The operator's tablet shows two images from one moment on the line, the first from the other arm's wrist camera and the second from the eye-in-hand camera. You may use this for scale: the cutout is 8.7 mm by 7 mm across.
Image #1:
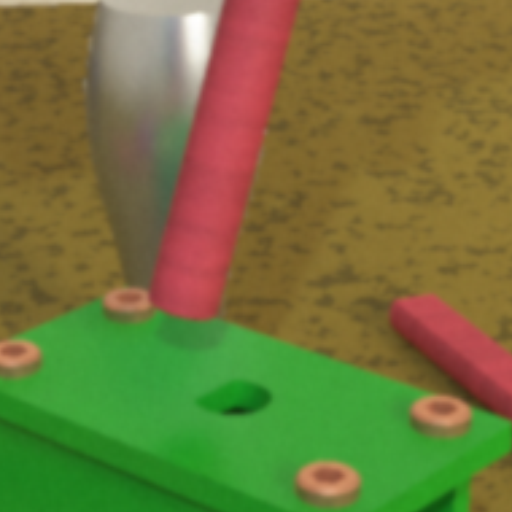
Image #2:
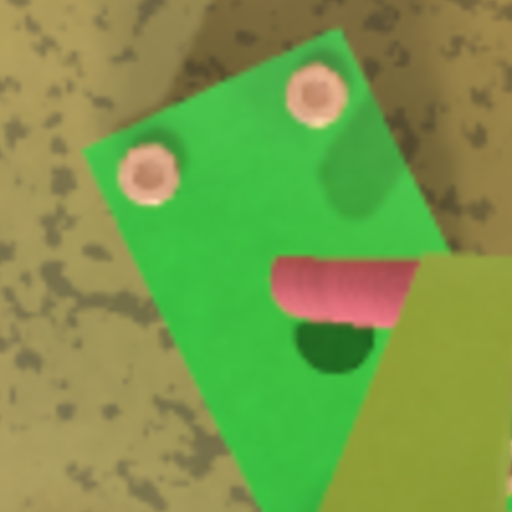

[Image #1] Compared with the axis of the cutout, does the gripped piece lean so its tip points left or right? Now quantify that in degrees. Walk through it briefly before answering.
Tip at (181, 308)
30 mm back along its center line: (250, 43)
If it were straight, that would be at (181, 44)
The difference has a component of 68.8 px right
At about 9.59 px/mm, that's 68.8 / 9.59 = 7.2 mm
Its tail end leans asin(7.2 / 30) = 14° that way, so its tip points left
=> Left, 14 degrees

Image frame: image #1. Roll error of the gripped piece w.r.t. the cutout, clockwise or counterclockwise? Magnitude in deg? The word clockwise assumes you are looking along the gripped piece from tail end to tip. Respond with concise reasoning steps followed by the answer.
Across its tip, its midline runs from (149, 304) to (213, 312)
Matched to the cutout, that would run from (159, 311) to (203, 306)
So it's rolled about 28° clockwise
=> Clockwise, 28 degrees

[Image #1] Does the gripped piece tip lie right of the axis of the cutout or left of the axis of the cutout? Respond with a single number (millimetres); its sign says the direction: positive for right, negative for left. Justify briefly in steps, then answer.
Tip at (181, 308), cutout at (232, 397)
Gap along the axis ≈ 8.6 mm
Pushed straight in, it lands at (181, 379)
Its miss has a component of 50.7 px left
Scale that way ≈ 9.09 px/mm
Offset = 50.7 / 9.09 = 5.6 mm
=> -5.6

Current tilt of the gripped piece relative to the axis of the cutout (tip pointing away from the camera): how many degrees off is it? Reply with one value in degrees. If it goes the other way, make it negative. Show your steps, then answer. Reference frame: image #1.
If it were straight, the gripped piece would be seen about 66° from end-on
It's seen about 74° from end-on
Its tail end leans 74 - 66 = 8° farther from the camera, so its tip points closer to the camera
=> -8

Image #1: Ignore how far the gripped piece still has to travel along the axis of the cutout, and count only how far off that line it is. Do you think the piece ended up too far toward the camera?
No

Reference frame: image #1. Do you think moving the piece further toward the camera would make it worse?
No
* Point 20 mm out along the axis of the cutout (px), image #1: (234, 227)
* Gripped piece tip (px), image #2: (306, 279)
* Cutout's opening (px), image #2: (334, 333)
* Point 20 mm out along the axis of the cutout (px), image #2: (346, 350)
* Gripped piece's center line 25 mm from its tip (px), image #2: (394, 284)
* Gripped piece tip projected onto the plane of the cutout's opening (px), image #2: (302, 275)

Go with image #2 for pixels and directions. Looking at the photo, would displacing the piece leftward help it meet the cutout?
No
